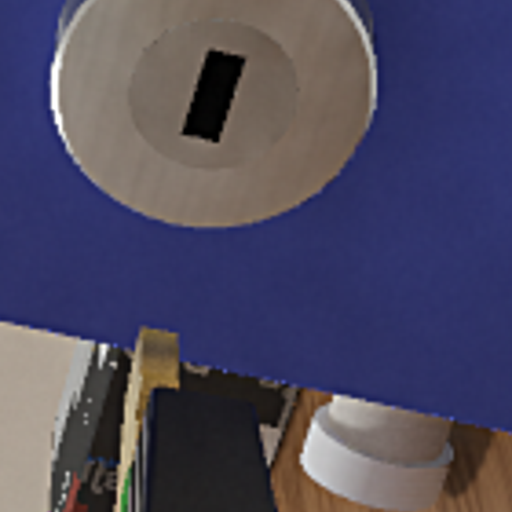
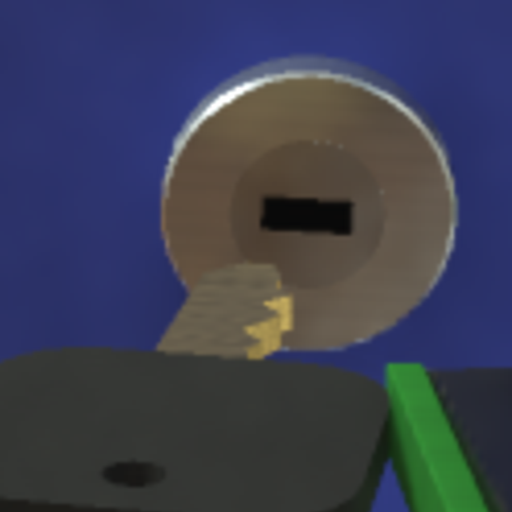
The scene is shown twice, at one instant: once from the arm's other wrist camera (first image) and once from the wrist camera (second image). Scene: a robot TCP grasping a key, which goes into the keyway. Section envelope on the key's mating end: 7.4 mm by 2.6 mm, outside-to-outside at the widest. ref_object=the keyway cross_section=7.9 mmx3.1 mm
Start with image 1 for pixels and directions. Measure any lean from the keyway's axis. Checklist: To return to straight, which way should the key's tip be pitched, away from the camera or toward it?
The tip should be pitched 8° away from the camera.

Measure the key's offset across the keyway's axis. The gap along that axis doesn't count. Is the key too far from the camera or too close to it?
Too far from the camera, by 2.5 mm.

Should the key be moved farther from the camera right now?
No

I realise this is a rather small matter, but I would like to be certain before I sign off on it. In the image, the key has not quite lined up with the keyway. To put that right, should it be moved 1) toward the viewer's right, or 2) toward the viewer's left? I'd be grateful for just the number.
1

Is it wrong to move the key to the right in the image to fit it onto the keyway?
No
